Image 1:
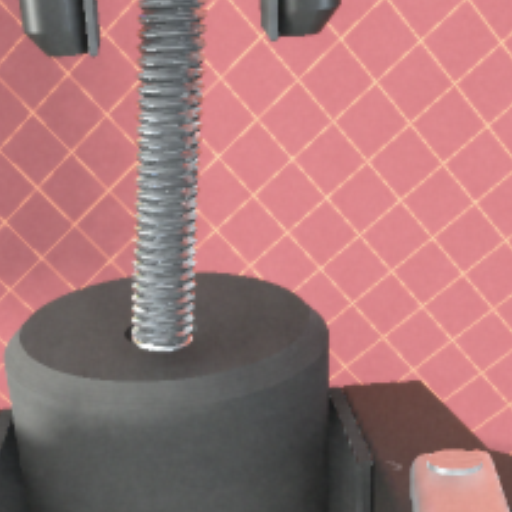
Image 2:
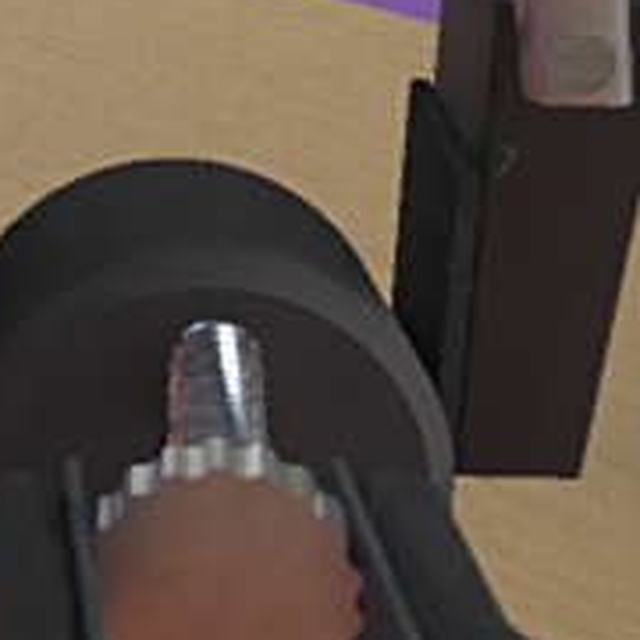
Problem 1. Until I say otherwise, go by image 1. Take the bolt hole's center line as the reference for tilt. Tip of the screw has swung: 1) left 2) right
1

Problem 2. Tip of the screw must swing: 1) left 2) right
2

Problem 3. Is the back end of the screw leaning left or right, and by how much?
Right, 6.2°

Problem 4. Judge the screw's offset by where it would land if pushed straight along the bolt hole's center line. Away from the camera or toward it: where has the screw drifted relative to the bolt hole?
Toward it

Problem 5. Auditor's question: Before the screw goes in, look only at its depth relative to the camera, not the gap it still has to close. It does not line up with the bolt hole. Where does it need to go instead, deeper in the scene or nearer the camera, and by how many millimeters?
Deeper in the scene, 7.9 mm

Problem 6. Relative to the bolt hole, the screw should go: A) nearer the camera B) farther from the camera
B
